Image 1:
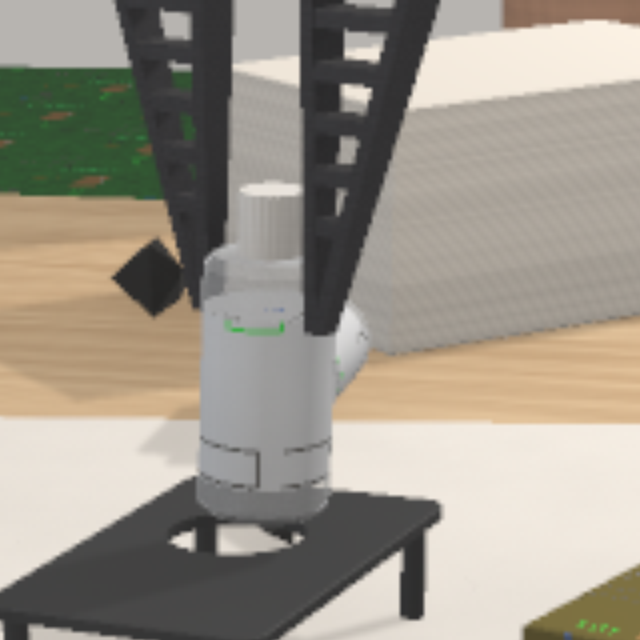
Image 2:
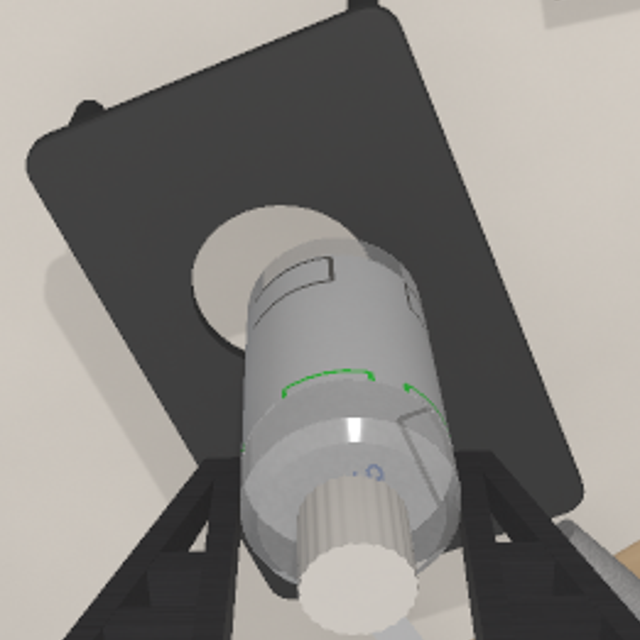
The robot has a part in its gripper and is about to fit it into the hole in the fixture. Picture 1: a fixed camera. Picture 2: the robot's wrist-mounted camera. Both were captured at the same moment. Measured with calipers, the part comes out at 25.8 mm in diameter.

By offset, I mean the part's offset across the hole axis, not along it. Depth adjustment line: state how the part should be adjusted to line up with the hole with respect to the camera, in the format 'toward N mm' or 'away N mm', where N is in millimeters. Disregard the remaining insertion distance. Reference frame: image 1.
away 6 mm
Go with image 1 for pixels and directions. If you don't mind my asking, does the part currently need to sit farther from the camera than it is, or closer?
farther
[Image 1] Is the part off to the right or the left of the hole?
It's off to the right.
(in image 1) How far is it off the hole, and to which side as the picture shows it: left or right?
5 mm to the right
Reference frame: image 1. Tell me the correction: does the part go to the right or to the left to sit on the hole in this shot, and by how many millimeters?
To the left, 5 millimeters
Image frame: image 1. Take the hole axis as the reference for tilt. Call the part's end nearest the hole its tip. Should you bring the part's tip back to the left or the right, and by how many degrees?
The right, 2°
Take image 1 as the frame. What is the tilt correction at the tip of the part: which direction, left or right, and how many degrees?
Right, 2°
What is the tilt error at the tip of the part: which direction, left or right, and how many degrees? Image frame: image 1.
Left, 2°
